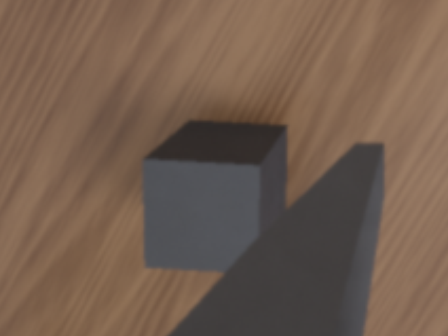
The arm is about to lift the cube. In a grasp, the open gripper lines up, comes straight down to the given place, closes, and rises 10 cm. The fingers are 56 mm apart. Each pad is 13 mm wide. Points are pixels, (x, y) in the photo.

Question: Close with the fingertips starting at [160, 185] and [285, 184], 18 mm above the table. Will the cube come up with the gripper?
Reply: Yes.
